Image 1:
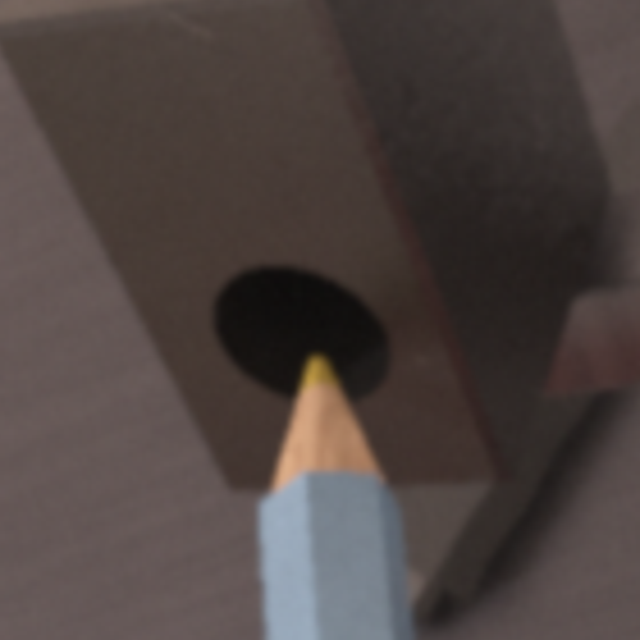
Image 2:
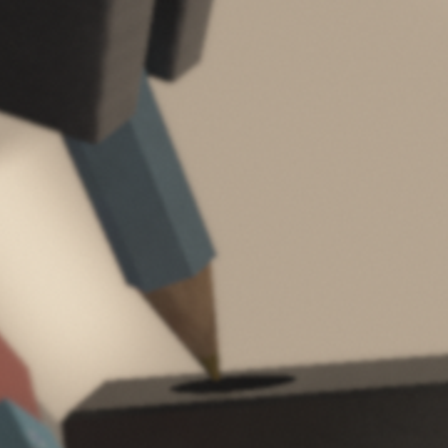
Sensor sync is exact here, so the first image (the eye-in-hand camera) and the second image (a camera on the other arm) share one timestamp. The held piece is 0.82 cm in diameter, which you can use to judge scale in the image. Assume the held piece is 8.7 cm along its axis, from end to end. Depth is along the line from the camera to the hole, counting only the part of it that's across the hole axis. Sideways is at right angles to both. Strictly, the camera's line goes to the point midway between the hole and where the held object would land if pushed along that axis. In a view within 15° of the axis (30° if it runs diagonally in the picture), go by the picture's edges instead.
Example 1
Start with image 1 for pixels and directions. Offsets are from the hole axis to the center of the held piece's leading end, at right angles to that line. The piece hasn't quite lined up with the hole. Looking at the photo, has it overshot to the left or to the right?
It has overshot to the right.
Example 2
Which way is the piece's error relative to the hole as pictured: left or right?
Right
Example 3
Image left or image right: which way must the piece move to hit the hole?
Image left
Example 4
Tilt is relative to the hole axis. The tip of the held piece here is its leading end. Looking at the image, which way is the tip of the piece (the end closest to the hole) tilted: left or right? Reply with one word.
left
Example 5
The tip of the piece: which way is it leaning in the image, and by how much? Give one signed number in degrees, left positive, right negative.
23°
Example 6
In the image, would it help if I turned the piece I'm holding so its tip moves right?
Yes
